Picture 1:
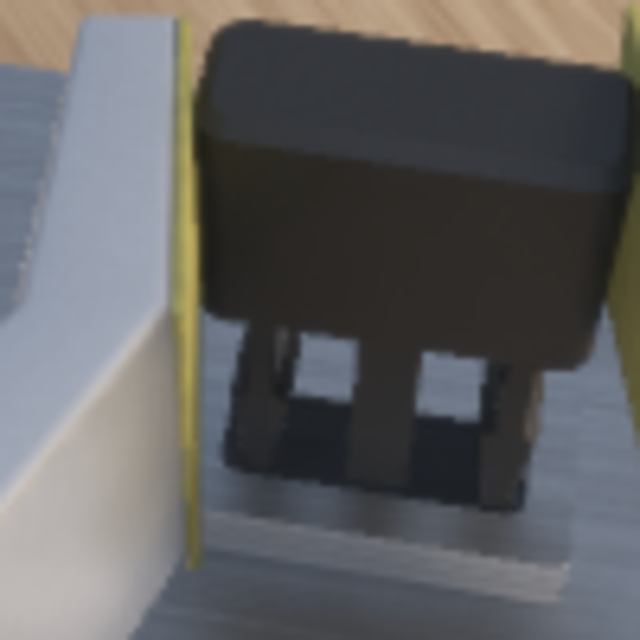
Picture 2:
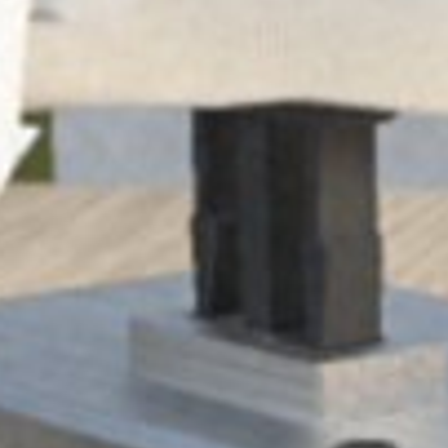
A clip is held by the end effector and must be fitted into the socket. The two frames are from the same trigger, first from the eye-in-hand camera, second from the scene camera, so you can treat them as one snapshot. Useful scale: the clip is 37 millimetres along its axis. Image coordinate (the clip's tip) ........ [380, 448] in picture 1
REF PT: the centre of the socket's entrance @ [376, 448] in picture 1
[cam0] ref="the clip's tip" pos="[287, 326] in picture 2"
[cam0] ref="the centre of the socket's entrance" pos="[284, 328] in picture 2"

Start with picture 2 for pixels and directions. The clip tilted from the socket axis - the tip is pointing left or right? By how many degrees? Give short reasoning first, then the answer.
Tip at [287, 326]
10 mm back along its center line: [284, 209]
If it were straight, that would be at [284, 209]
The difference has a component of 0.1 px left
At about 12.25 px/mm, that's 0.1 / 12.25 = 0.0 mm
Its upper end leans asin(0.0 / 10) = 0° that way
Answer: 0°

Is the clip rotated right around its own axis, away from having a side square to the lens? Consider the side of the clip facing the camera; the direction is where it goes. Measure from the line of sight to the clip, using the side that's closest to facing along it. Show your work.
Across its tip, its midline runs from [256, 332] to [316, 321]
Square to the camera, that would run from [249, 327] to [323, 325]
So it's rolled about 35° right
Answer: yes

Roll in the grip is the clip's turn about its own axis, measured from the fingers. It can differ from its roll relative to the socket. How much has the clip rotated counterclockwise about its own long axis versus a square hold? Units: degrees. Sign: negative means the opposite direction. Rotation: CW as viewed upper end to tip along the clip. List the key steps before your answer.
Across its tip, its midline runs from [256, 332] to [316, 321]
Square in the fingers, that would run from [261, 333] to [311, 320]
So it's rolled about 11° clockwise
Answer: -11

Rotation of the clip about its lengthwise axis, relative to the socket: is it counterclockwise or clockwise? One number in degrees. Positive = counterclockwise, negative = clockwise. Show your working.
Across its tip, its midline runs from [256, 332] to [316, 321]
Matched to the socket, that would run from [256, 332] to [316, 321]
So it's rolled about 0°
Answer: 0

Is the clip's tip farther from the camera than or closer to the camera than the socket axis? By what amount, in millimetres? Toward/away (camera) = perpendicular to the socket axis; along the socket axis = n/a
0.3 mm closer
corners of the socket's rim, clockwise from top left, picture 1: [235, 383], [532, 430], [524, 517], [216, 468]
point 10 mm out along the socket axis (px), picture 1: [384, 368]
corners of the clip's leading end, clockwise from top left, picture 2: [194, 316], [253, 306], [382, 337], [322, 348]
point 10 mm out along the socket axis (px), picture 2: [282, 210]
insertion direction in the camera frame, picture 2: [-0.01, 0.99, 0.15]
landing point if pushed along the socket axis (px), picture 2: [287, 328]
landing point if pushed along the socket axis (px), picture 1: [380, 449]

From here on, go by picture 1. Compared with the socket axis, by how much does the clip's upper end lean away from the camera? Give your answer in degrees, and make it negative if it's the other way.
0

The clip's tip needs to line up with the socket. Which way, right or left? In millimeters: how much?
0.3 mm left
